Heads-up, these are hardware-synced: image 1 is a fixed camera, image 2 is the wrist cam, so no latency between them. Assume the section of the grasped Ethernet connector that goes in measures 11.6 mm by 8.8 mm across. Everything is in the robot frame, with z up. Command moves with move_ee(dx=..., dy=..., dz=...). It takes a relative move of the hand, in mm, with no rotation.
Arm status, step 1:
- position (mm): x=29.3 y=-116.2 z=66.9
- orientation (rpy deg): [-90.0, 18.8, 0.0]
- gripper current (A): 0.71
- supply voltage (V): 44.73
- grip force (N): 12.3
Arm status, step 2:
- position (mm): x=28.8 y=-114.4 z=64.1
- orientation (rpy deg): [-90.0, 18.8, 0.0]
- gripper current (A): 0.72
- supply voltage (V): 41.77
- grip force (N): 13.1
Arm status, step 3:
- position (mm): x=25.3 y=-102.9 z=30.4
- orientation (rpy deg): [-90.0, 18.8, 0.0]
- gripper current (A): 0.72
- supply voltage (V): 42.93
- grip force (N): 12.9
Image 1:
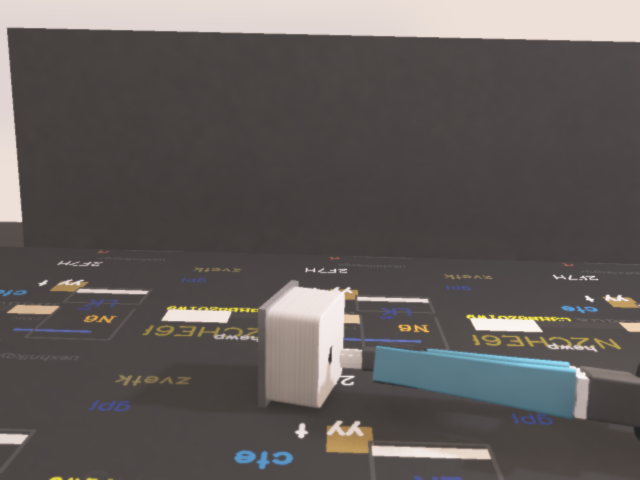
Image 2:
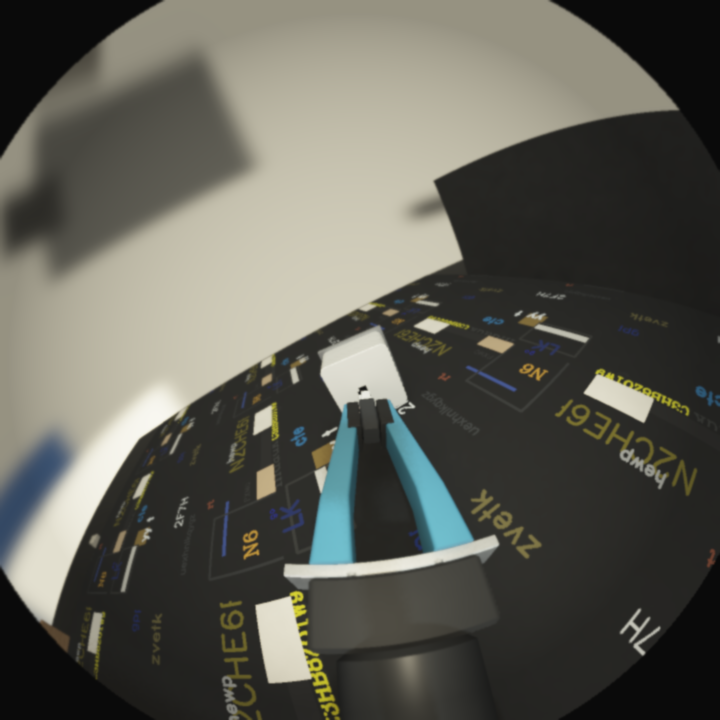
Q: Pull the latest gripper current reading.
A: 0.72 A
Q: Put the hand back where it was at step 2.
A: move_ee(dx=3.5, dy=-11.5, dz=33.7)
